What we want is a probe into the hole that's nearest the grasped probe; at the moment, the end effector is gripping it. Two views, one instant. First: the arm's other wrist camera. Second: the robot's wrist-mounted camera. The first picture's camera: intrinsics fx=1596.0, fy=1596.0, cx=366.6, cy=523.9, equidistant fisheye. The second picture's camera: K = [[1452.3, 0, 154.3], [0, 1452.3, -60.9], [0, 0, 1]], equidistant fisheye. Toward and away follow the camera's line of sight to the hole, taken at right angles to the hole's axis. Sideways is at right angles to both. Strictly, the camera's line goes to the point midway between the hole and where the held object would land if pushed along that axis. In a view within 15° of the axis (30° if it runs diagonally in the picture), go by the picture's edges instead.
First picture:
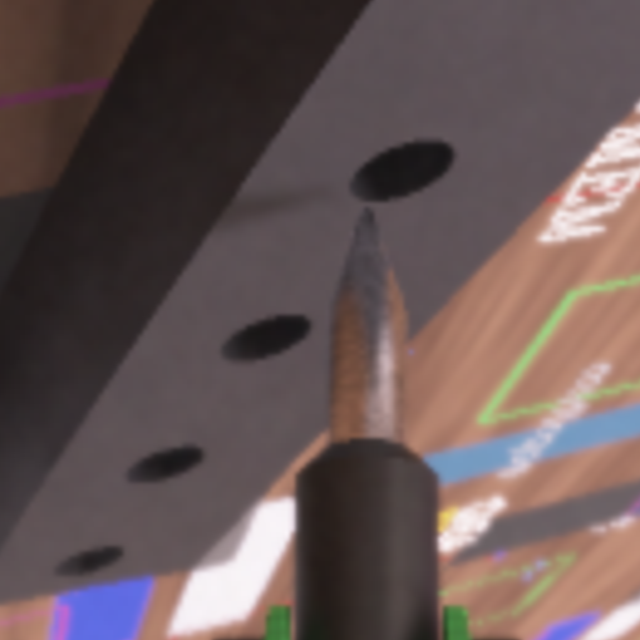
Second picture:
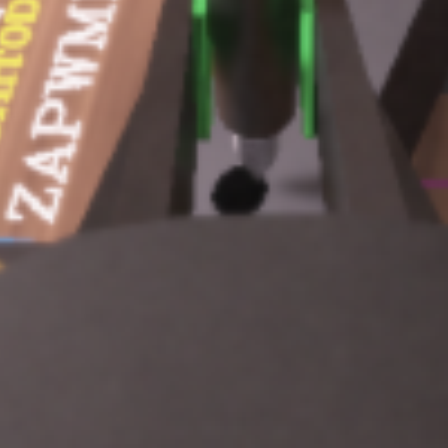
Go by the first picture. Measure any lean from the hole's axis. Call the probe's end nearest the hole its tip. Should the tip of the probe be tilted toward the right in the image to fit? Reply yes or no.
no

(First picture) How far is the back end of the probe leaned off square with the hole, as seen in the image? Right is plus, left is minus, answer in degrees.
-18.9°

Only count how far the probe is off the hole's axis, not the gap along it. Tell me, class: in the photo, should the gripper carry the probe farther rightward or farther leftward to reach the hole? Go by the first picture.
It should carry it farther rightward.

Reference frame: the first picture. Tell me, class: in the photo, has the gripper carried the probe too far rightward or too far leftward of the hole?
It has carried it too far leftward.

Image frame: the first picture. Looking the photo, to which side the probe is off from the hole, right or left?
Left
